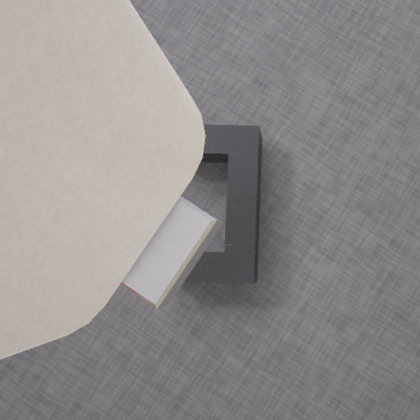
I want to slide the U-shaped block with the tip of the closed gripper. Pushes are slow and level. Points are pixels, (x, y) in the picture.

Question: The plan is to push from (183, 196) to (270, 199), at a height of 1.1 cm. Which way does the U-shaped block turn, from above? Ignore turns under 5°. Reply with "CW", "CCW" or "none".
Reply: CW
